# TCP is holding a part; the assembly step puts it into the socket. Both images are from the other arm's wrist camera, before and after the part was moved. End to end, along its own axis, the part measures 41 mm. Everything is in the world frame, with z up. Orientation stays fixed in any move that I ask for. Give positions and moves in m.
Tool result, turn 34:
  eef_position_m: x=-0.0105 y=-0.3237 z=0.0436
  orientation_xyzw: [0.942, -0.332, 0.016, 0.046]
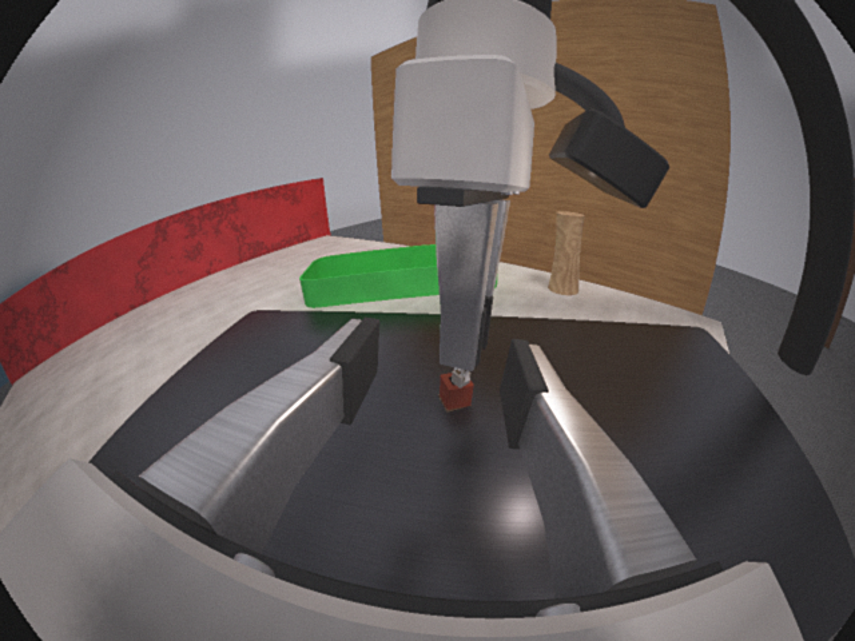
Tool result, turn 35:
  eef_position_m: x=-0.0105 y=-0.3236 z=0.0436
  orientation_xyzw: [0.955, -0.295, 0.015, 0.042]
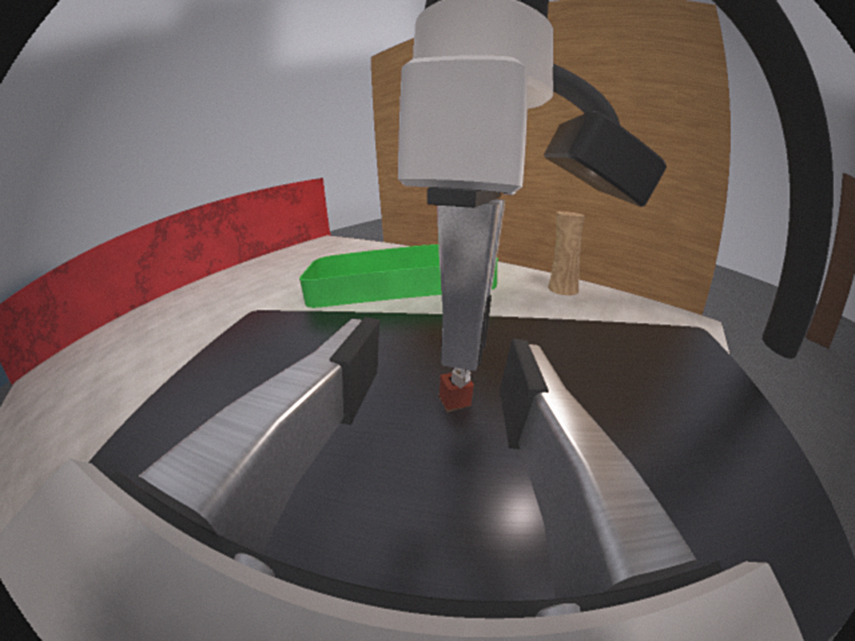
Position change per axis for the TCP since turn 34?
x=0.0000 y=0.0001 z=0.0000
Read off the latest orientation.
[0.955, -0.295, 0.015, 0.042]
